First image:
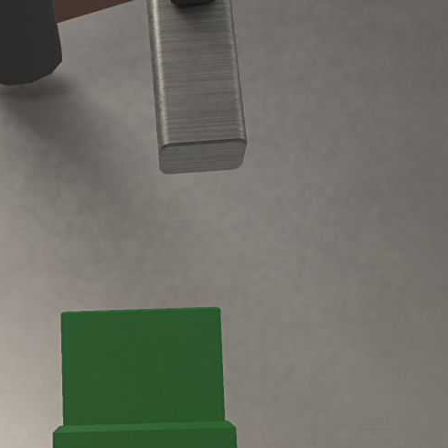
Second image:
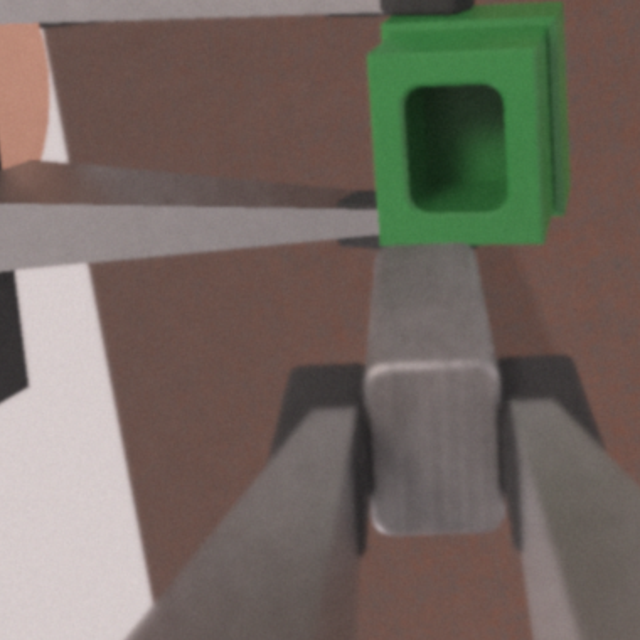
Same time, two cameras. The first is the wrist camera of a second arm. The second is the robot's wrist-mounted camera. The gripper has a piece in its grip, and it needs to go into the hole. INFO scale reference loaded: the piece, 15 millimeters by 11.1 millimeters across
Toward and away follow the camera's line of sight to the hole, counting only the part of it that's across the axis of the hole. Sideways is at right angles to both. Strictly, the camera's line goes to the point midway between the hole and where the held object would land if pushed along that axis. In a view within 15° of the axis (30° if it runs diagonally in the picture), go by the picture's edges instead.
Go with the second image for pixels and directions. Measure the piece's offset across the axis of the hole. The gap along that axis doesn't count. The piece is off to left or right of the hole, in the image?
Right
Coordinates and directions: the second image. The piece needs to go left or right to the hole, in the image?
Left
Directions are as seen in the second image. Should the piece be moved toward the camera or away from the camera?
toward the camera
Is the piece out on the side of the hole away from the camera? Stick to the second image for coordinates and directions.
Yes
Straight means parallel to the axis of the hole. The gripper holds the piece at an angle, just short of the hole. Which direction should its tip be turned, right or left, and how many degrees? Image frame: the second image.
Right, 7.3 degrees
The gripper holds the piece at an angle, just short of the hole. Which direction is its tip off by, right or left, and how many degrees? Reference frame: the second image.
Left, 7.3 degrees
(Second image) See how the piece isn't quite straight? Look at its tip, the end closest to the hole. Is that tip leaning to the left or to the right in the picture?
Left
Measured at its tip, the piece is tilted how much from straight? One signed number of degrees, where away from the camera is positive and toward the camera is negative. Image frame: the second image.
+6.4°
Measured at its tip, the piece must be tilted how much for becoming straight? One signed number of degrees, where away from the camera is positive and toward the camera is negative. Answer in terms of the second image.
-6.4°
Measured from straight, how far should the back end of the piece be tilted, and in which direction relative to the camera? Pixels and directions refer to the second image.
6.4°, away from the camera
